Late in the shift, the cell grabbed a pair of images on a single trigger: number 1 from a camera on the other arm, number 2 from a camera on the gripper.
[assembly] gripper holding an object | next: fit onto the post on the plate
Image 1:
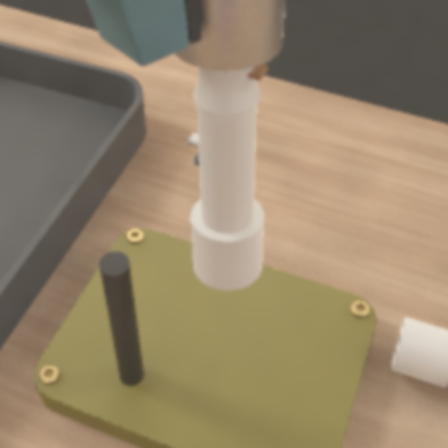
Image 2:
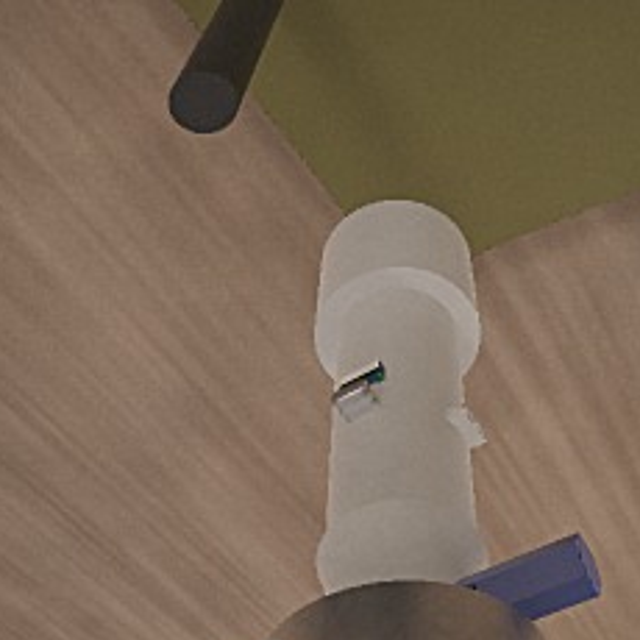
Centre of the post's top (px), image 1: (114, 263)
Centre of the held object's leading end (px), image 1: (227, 264)
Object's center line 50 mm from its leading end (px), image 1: (226, 68)
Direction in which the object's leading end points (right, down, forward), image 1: [0.03, 0.77, 0.64]
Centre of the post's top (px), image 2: (203, 103)
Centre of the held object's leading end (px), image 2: (396, 263)
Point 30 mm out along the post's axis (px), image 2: (131, 266)
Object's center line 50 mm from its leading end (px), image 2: (403, 621)
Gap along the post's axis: 3.3 mm
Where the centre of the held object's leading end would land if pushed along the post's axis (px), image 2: (397, 247)
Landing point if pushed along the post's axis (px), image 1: (227, 273)
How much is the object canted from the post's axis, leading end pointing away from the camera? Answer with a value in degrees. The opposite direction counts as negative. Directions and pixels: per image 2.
5
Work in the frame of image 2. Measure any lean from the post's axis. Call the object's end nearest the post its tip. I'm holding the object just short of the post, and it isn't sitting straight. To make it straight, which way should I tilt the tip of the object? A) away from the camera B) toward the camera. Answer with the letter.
B
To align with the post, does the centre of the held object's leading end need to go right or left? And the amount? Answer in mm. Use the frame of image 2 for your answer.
Left, 22.3 mm
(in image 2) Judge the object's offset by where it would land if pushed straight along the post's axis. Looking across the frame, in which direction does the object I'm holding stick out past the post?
To the right.
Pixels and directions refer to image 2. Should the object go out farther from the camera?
No
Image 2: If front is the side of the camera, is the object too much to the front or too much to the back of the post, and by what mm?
Too much to the back, 12.7 mm.
